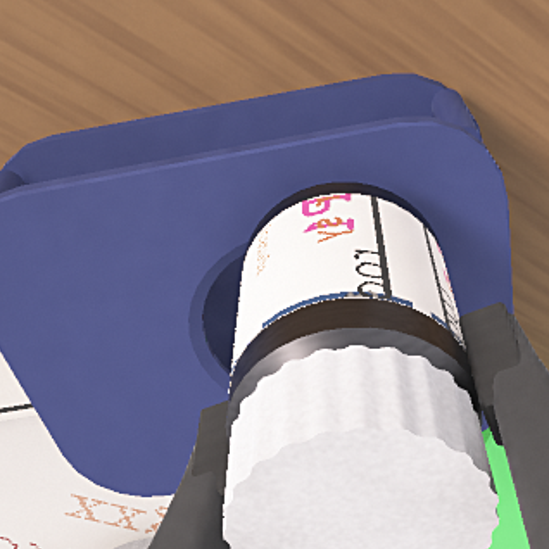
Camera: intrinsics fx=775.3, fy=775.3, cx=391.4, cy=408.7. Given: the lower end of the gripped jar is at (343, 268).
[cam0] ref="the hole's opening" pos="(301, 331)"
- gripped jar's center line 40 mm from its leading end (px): (358, 462)
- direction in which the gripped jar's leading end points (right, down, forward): [-0.08, -0.66, 0.75]
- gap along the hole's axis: 3.7 mm
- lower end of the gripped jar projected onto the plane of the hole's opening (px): (342, 255)
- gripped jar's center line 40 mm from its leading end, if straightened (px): (364, 460)
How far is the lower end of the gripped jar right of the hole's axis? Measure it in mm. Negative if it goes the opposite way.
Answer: 7.0
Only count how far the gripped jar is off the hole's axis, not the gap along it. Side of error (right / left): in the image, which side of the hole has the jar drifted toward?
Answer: Right
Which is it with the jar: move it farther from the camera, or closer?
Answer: Move it farther from the camera, 13.3 mm.
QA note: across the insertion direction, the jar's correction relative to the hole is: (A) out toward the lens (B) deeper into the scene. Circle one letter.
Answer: B
